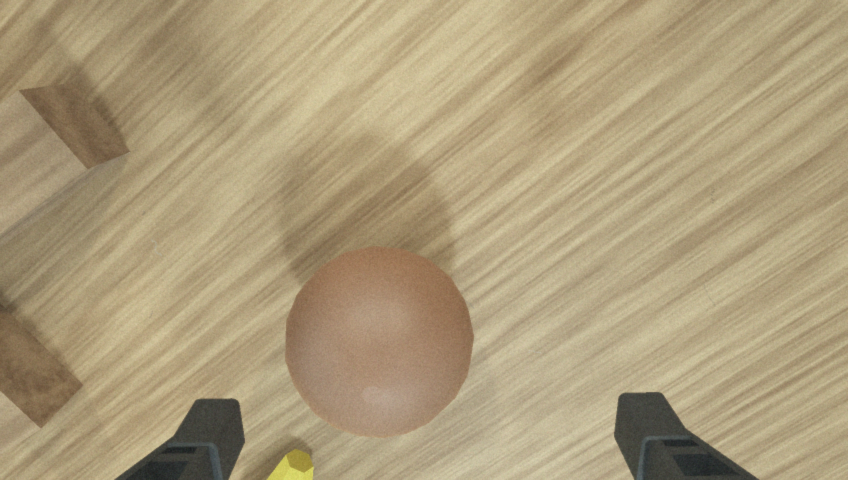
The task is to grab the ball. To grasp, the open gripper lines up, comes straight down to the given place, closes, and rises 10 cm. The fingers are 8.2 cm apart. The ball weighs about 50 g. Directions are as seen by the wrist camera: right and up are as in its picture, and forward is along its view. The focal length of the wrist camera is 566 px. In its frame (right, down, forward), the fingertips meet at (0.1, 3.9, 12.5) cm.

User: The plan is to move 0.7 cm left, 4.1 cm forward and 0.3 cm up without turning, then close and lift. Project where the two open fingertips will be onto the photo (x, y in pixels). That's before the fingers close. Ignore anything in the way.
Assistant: (265, 365) and (545, 361)

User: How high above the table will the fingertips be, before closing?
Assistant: 3.0 cm

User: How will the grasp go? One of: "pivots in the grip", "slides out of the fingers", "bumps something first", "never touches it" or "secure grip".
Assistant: secure grip

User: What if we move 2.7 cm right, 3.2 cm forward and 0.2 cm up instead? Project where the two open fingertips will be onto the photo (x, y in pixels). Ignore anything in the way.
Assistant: (378, 376) and (674, 372)

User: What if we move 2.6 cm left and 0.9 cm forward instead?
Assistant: (144, 408) and (490, 403)

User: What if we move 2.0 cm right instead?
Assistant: (332, 421) and (704, 416)

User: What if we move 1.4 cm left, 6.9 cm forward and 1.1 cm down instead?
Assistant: (265, 389) and (505, 386)

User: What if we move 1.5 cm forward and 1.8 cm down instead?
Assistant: (262, 474) and (595, 469)

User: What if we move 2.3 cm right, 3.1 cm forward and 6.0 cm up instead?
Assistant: (360, 166) and (659, 162)

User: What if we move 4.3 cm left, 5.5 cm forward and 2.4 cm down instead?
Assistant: (163, 439) and (420, 435)
